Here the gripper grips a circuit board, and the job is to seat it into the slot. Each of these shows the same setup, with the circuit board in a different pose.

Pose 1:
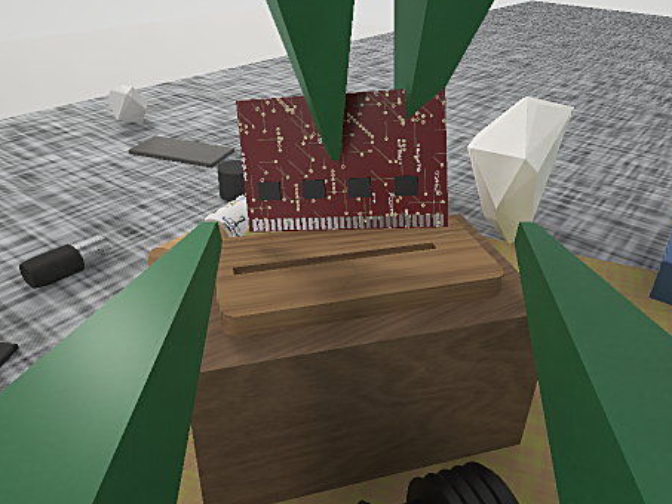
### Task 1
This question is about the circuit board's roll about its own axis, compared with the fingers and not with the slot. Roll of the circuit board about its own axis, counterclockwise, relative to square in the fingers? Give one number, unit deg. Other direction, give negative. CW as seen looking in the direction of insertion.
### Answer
-26

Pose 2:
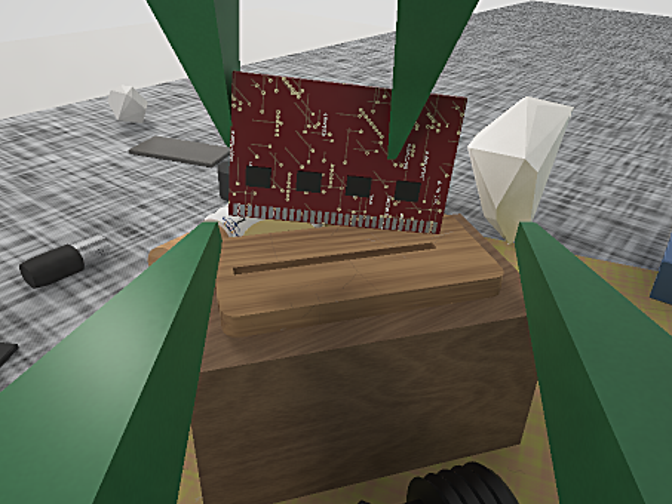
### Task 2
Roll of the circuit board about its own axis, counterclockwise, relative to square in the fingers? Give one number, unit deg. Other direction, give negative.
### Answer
+9

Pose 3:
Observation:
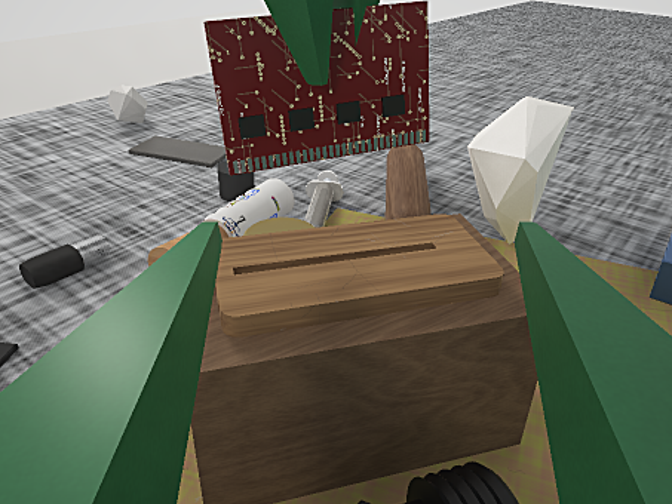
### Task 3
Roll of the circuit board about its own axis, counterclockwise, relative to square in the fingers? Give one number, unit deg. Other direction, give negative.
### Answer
-32
